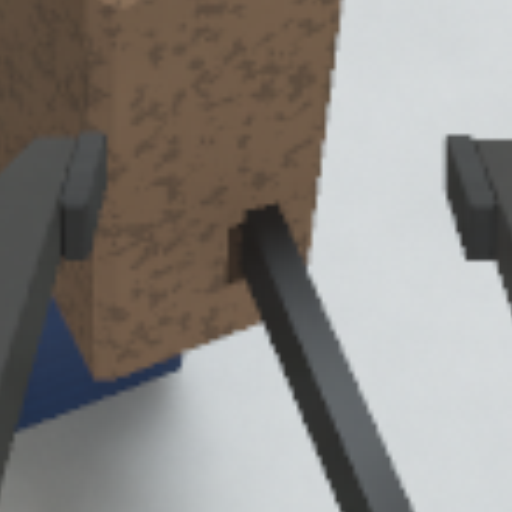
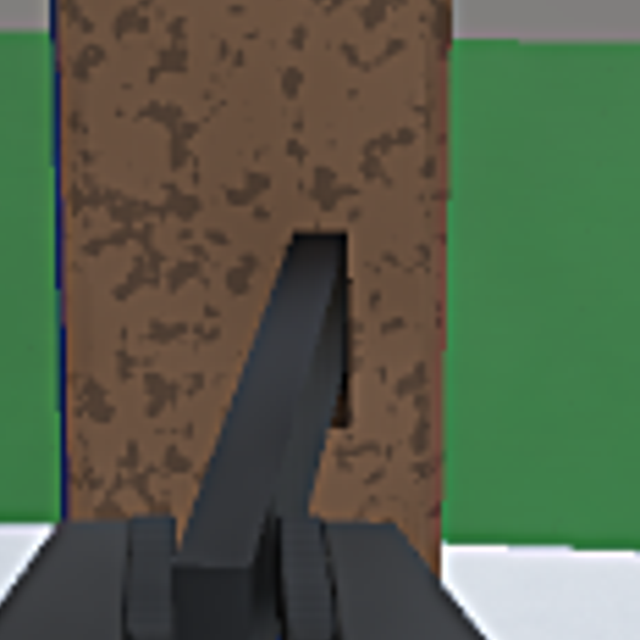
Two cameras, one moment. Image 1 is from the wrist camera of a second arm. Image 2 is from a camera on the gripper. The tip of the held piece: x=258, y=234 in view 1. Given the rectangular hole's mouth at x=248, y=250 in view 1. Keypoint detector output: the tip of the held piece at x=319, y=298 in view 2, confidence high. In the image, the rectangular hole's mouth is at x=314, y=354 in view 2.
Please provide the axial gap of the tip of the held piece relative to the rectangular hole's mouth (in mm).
1

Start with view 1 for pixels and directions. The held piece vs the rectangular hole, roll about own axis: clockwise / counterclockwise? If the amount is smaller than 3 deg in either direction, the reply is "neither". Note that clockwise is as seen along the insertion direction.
neither

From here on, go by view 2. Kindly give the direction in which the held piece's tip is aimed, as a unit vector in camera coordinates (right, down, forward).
[0.11, -0.31, 0.94]

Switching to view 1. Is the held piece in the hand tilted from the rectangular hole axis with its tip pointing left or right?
Right

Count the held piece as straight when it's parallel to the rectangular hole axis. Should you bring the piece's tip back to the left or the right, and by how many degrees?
The left, 7°

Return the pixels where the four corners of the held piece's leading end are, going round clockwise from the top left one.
x=244, y=210, x=278, y=203, x=271, y=256, x=238, y=264

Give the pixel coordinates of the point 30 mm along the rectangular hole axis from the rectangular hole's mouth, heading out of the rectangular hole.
x=372, y=457

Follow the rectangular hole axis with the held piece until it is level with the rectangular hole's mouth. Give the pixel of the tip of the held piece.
x=252, y=224

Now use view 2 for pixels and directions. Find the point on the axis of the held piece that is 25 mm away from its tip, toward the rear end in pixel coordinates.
x=288, y=399

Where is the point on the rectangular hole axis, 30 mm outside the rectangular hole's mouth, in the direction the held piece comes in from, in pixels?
x=334, y=481

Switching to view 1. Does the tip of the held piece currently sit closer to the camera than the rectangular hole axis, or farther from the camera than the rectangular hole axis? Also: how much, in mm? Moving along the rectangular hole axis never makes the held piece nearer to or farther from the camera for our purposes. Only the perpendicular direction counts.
4 mm closer

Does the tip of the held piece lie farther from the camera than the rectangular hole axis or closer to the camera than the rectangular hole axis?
Closer

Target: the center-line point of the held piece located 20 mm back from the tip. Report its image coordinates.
x=319, y=378

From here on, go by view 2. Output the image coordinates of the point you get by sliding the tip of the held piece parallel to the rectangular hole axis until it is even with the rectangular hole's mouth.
x=318, y=293

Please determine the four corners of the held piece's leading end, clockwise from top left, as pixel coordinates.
x=293, y=230, x=348, y=232, x=345, y=365, x=291, y=362
